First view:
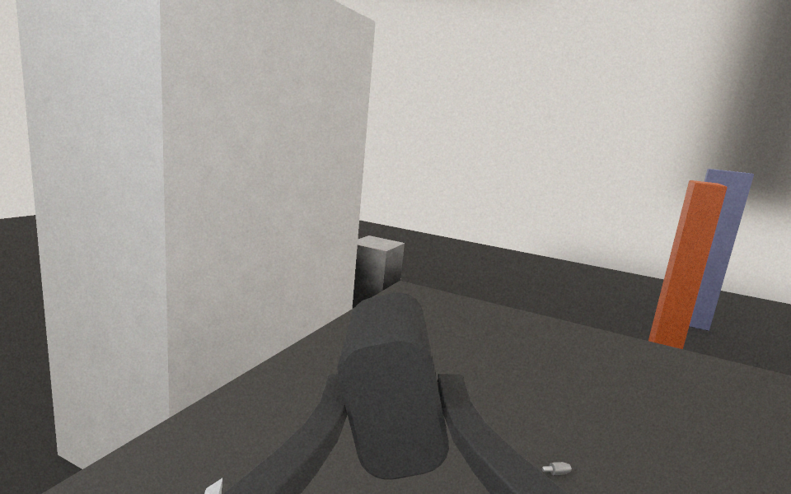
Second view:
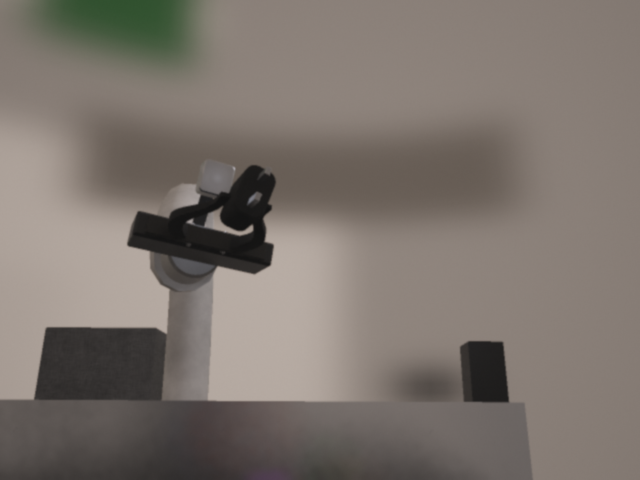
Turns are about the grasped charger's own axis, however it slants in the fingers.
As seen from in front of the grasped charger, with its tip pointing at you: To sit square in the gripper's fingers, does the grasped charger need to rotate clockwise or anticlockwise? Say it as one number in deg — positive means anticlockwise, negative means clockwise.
11.8
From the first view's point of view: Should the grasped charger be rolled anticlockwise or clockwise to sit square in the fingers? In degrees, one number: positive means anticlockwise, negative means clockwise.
-11.8
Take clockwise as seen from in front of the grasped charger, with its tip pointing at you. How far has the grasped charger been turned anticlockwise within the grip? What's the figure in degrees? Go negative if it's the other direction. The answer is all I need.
-11.8
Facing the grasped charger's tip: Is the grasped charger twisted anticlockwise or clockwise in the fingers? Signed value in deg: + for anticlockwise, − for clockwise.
-11.8
